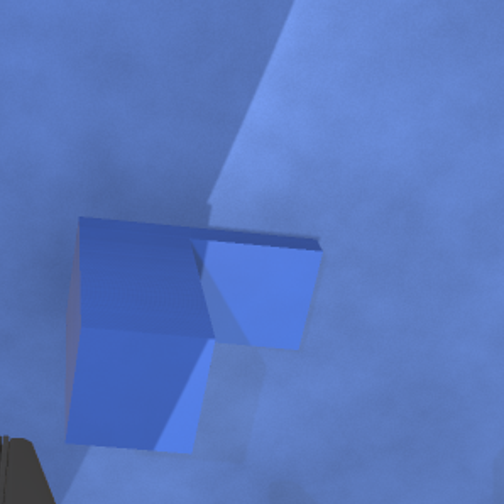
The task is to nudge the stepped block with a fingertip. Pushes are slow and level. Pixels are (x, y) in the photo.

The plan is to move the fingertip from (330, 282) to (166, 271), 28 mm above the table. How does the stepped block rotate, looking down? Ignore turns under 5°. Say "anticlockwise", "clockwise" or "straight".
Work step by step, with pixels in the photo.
In the photo, it goes mostly left.
The center of mass is at (147, 320).
The push's line passes above the center of mass.
Pushing left, above the center of mass, turns it counterclockwise.
Answer: anticlockwise
